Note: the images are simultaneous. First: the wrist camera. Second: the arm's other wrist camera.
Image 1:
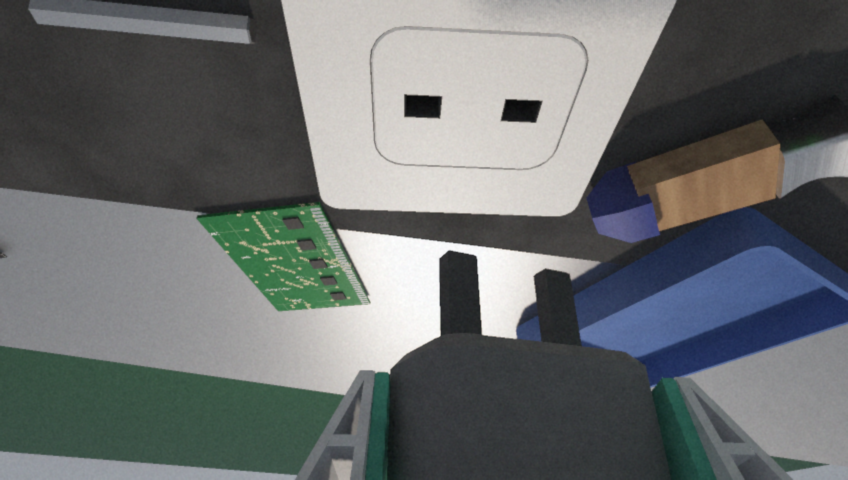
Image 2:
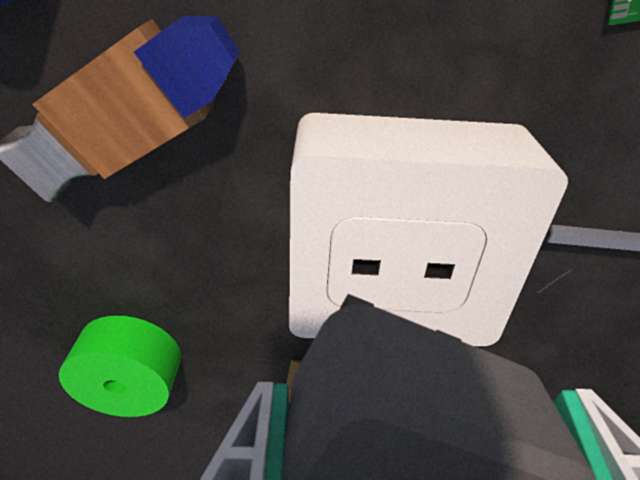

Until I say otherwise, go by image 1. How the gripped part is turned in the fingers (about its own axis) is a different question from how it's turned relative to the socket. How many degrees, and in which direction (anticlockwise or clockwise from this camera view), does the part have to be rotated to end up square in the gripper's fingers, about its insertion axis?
23.0°, anticlockwise

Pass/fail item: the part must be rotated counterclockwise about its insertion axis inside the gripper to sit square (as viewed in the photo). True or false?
True

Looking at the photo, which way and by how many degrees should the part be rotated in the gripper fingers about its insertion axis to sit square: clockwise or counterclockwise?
counterclockwise, 23.0°

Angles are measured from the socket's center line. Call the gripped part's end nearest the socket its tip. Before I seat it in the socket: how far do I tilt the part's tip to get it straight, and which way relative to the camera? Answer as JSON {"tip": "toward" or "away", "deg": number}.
{"tip": "away", "deg": 10.6}

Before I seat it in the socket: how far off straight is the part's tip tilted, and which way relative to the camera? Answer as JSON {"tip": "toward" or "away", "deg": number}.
{"tip": "toward", "deg": 10.6}

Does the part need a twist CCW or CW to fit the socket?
It needs a 21.3° twist CCW.

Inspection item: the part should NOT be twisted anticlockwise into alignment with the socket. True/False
False

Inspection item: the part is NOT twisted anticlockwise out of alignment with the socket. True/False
True

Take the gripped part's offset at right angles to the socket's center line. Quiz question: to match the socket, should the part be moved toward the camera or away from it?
Toward it

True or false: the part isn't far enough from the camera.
False

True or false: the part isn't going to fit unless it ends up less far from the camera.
True

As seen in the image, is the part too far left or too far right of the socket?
Too far right

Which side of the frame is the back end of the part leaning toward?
Left

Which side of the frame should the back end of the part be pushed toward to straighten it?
Right
